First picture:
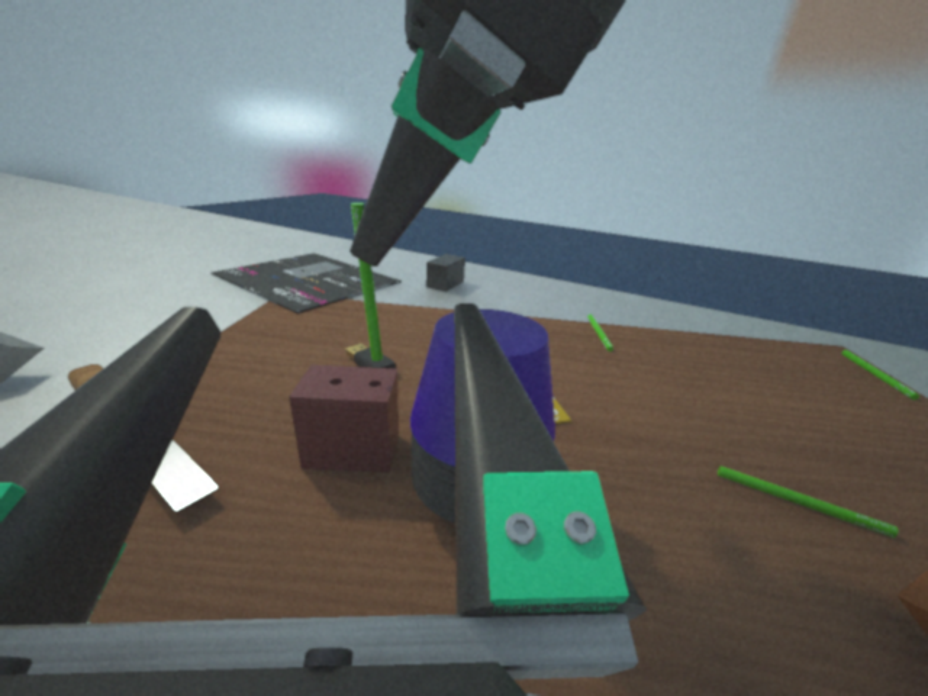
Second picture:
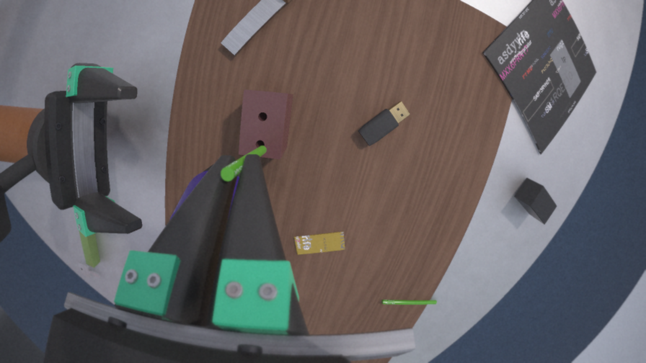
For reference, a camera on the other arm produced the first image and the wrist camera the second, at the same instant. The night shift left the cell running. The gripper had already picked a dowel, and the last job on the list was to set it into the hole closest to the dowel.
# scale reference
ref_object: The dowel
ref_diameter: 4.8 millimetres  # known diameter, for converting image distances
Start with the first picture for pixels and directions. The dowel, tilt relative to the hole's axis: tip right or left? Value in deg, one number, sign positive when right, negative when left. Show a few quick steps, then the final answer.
Tip at [377, 358]
50 mm back along its center line: [362, 242]
If it were straight, that would be at [372, 242]
The difference has a component of 9.8 px left
At about 2.71 px/mm, that's 9.8 / 2.71 = 3.6 mm
Its back end leans asin(3.6 / 50) = 4° that way, so its tip points right
Final answer: 4
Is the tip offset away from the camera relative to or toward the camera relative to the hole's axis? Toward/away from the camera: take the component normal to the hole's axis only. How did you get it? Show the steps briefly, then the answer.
The first picture: tip at [377, 358], hole at [375, 383]
The second picture: tip at [262, 149], hole at [260, 144]
Let g be the gap along the axis, d the offset away from the first picture's camera, and s the offset to the right in the first picture
s ≈ 1.5 mm
In the first picture it looks 10.8 mm out along the axis: 0.85 g + 0.53 d = 10.8
In the second picture it looks 1.0 mm out along the axis: 0.27 g - 0.8 d + 0.54 s = 1.0
Solving: g = 10.6 mm, d = 3.3 mm
Final answer: away
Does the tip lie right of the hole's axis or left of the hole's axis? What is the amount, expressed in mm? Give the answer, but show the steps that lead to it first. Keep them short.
Tip at [377, 358], hole at [375, 383]
Gap along the axis ≈ 10.6 mm
Pushed straight in, it lands at [378, 379]
Its miss has a component of 3.6 px right
Scale that way ≈ 2.31 px/mm
Offset = 3.6 / 2.31 = 1.6 mm
Final answer: 1.6 mm right
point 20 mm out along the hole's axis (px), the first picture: [373, 342]
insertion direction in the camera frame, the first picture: [-0.06, 0.89, 0.45]
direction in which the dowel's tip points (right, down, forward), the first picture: [0.02, 0.89, 0.45]
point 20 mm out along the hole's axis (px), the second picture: [252, 151]
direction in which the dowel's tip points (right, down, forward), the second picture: [-0.04, -0.24, 0.97]
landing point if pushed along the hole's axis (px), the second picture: [265, 146]
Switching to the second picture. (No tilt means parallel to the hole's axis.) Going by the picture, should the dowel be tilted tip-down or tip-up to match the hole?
tip-up
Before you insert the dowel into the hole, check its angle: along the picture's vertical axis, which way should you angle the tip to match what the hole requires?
Up
